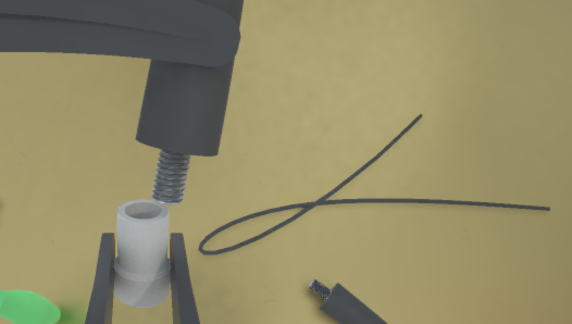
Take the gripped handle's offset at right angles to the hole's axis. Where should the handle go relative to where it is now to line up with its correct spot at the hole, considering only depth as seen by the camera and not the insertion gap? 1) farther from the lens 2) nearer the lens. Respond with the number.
2

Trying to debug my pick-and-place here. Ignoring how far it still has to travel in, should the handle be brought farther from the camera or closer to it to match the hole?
Closer

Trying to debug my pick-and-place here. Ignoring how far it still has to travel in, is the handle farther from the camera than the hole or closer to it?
Farther

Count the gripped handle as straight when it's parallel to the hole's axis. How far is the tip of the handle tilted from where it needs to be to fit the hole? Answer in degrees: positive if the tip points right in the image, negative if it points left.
-8°

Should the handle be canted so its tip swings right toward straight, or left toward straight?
Right

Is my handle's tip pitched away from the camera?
No.

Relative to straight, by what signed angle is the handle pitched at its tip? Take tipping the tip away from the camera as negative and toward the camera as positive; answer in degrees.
+8°

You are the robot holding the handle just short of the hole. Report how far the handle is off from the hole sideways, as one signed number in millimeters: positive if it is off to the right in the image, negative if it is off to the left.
+6.9 mm
